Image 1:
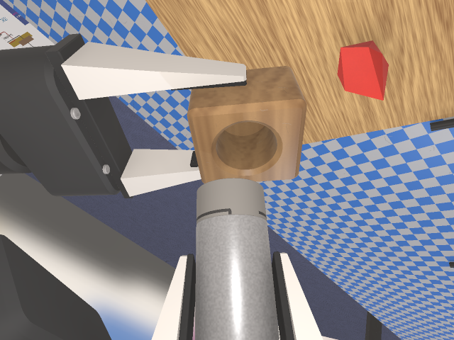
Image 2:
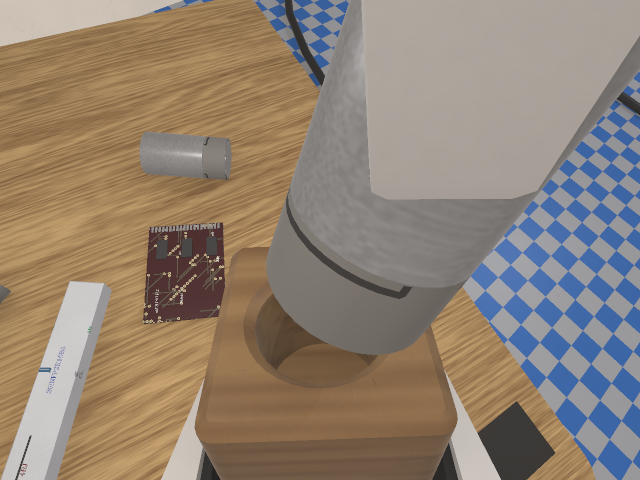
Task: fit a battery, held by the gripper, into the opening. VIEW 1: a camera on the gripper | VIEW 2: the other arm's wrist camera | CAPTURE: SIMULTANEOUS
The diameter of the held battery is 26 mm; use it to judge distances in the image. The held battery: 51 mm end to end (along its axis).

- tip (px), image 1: x=230, y=191
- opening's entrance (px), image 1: x=246, y=150
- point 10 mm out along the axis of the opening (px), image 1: x=248, y=166
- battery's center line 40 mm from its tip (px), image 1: x=235, y=305
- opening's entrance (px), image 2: x=320, y=316
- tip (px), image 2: x=349, y=280
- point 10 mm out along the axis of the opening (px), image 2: x=318, y=281
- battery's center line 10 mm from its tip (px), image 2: x=375, y=231
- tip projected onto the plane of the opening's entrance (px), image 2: x=347, y=349
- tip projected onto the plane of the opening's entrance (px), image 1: x=229, y=160
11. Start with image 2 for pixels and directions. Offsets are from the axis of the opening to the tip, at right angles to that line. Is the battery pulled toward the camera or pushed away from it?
pulled
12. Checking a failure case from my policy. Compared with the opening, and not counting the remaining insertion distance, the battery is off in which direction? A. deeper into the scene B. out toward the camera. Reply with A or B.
B
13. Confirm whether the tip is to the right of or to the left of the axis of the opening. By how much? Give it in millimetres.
right, 5.1 mm
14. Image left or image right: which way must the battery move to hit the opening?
Image left
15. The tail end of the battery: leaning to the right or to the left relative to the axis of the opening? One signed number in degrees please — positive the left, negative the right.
-20
